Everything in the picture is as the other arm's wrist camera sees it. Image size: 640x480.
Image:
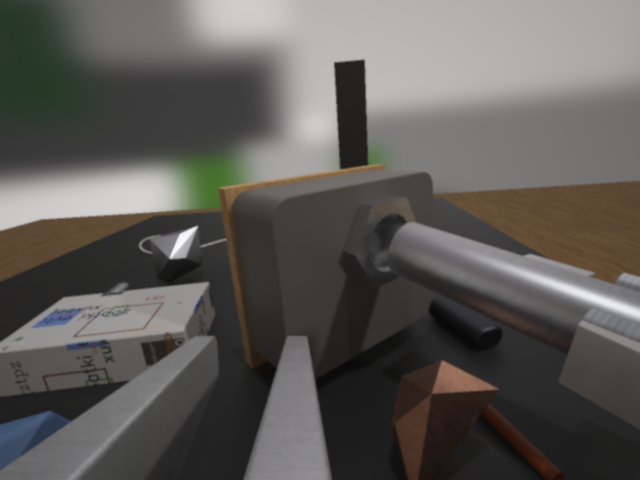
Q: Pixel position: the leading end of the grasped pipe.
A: (405, 248)

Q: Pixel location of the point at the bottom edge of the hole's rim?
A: (384, 268)

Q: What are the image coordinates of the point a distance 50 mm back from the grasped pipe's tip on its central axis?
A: (502, 286)

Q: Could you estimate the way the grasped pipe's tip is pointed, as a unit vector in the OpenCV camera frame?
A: [-0.62, -0.30, 0.72]

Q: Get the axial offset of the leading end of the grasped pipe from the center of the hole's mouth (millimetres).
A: 10.3 mm

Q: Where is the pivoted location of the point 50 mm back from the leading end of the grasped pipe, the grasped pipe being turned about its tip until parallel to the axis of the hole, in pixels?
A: (503, 273)

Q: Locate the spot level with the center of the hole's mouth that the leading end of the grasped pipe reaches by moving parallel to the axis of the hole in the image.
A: (390, 244)

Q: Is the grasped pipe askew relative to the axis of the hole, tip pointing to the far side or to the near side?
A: Near side

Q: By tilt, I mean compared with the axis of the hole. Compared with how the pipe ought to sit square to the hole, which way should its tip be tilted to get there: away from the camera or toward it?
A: Away from the camera

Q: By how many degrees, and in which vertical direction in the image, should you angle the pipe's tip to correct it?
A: 6° down

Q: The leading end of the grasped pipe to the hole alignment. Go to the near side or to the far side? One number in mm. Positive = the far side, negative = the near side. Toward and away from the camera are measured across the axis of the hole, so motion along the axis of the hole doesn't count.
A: -0.4

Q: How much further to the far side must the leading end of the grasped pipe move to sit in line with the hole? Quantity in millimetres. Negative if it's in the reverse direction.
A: -0.4

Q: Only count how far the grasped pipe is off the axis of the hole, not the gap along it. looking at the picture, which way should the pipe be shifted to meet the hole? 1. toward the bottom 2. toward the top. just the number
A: 2

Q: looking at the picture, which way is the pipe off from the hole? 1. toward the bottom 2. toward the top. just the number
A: 1

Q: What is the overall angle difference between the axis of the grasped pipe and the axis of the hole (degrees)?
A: 7°
